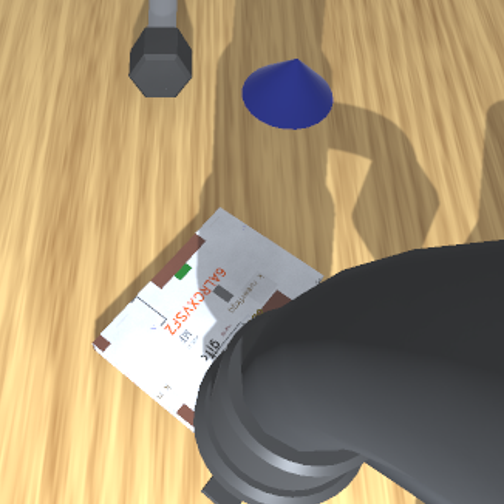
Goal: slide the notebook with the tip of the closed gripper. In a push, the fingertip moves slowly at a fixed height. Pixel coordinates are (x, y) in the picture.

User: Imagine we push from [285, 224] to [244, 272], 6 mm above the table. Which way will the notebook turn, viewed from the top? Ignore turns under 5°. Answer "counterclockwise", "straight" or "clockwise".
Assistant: straight
